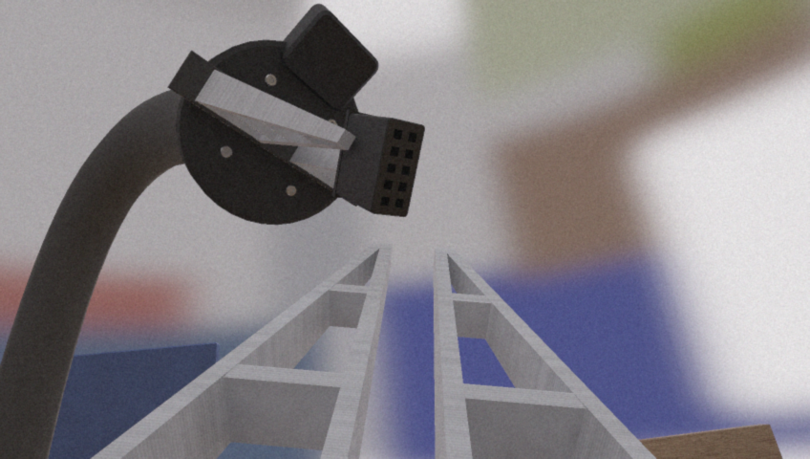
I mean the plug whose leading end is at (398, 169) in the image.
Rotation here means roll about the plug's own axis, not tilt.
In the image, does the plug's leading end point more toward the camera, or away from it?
toward
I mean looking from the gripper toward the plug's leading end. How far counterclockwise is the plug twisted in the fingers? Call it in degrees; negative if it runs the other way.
-24
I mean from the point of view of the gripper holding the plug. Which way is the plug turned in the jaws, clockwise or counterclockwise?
clockwise
